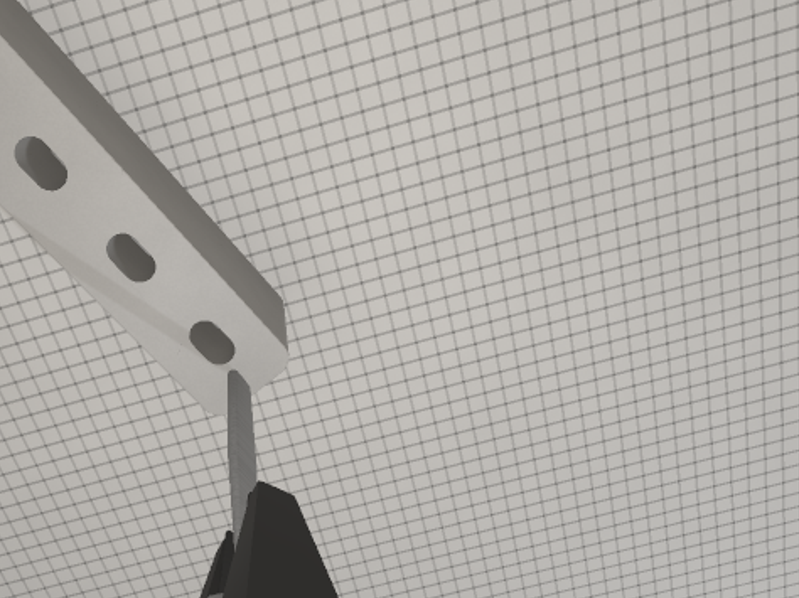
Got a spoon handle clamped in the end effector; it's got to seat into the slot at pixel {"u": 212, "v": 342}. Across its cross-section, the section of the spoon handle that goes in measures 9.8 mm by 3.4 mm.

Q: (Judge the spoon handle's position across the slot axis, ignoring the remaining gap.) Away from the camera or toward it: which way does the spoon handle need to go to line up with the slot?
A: toward
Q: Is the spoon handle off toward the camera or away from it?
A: away
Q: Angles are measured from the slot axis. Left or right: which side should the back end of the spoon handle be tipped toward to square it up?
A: Left
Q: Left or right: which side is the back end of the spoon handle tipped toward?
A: Right
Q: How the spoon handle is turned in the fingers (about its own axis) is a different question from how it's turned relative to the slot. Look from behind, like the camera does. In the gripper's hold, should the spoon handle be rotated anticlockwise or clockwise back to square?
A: It should be rotated anticlockwise by 26 degrees.
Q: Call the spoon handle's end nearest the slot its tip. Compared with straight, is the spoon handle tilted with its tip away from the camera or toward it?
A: It's tilted with its tip away from the camera.
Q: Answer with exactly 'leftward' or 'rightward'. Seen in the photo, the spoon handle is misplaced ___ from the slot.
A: rightward
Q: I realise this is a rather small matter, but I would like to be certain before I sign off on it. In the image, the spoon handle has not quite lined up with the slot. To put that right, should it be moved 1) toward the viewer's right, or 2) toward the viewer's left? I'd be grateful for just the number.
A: 2
